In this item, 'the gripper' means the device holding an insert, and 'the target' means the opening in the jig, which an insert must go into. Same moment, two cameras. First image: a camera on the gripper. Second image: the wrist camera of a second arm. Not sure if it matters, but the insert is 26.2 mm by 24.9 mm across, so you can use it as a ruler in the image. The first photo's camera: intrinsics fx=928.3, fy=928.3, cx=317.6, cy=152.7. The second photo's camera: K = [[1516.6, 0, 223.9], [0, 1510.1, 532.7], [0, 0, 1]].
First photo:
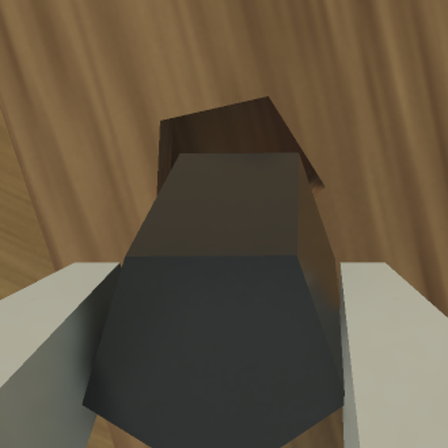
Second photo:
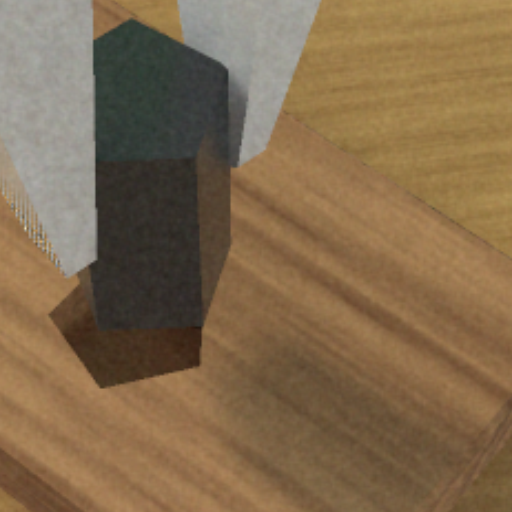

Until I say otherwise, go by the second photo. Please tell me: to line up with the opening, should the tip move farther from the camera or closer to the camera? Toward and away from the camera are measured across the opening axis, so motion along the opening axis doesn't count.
farther
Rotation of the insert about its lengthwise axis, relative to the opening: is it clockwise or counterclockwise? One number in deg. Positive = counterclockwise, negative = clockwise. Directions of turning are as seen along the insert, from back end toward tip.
-13
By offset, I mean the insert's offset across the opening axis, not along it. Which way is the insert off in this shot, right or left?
It's off to the right.
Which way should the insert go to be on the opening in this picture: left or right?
left
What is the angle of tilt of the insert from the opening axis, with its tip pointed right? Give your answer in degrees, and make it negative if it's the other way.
1
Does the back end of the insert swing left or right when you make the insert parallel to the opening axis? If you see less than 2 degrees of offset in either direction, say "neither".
neither
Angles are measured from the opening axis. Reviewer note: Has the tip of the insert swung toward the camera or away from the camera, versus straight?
The tip has swung 2° toward the camera.
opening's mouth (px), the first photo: (233, 179)
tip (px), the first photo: (241, 230)
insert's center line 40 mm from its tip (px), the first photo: (214, 363)
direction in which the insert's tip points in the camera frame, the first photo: [-0.02, -0.24, 0.97]
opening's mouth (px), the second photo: (133, 319)
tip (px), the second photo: (149, 269)
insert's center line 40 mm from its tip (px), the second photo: (133, 95)
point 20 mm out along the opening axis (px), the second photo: (128, 251)
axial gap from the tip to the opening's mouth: 15.8 mm
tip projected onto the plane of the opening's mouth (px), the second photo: (152, 322)
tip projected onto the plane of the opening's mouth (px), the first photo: (247, 193)
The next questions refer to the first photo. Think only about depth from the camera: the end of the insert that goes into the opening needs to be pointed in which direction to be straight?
Toward the camera
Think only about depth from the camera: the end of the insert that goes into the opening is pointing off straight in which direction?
Away from the camera
